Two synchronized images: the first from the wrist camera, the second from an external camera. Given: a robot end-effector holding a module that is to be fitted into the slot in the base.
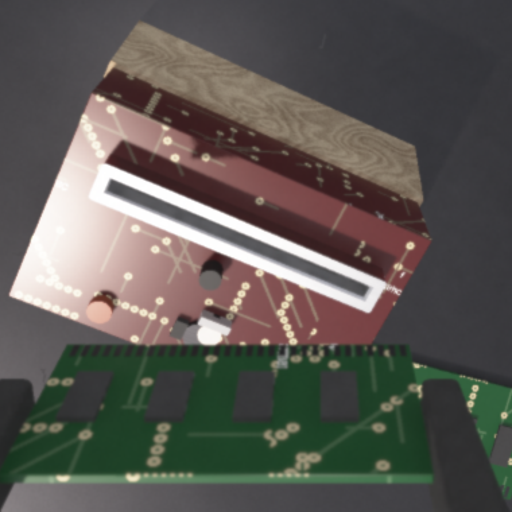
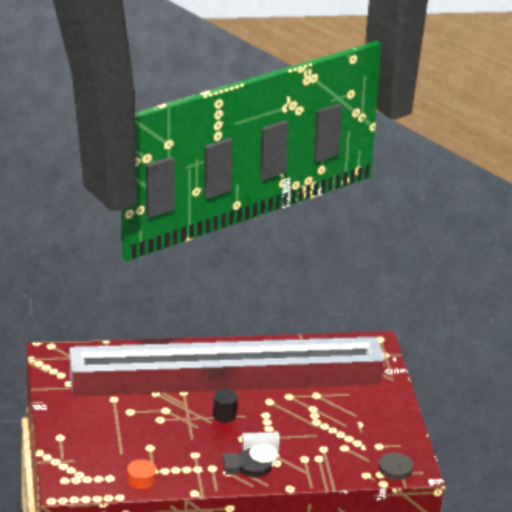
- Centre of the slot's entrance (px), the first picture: (241, 241)
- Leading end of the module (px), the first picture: (238, 347)
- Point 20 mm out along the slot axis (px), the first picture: (236, 285)
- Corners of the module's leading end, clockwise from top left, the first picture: (73, 343), (403, 343), (402, 351), (74, 351)
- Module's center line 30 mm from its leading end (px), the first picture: (219, 460)
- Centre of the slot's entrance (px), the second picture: (229, 354)
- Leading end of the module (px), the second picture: (251, 217)
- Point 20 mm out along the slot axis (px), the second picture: (234, 282)
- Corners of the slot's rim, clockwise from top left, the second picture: (83, 354), (367, 345), (369, 353), (84, 363)
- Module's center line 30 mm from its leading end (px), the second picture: (255, 95)
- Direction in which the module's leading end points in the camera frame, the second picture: [-0.08, 0.79, 0.61]
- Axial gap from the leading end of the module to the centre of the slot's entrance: 38 mm
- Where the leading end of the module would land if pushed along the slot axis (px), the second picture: (240, 358)
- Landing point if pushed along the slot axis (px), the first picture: (248, 251)
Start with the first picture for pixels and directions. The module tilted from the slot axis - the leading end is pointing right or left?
Right
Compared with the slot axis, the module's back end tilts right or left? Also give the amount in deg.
Left, 2°
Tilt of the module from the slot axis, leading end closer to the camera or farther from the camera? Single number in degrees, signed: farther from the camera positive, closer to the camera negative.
1
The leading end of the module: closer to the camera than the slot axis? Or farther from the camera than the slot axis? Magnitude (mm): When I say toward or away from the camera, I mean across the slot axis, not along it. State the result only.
Farther, 2 mm
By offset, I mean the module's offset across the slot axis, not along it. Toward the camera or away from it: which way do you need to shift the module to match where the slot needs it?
Toward
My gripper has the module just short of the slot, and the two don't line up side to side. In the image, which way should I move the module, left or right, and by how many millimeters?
Left, 2 mm
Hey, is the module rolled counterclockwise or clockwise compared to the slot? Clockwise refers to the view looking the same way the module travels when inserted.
Counterclockwise
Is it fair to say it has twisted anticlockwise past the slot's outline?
Yes
